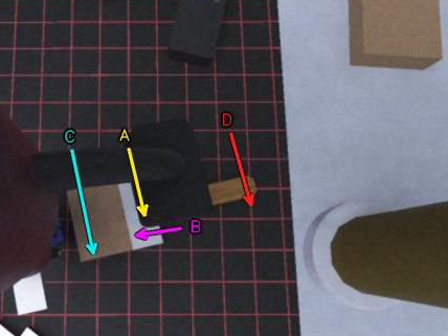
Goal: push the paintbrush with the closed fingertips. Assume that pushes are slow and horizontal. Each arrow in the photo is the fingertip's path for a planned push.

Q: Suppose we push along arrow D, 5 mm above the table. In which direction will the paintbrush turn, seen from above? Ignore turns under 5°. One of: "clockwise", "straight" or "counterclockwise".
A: clockwise

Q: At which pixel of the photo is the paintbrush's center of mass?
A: (143, 210)

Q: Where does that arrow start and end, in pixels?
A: From (231, 134) to (250, 204)
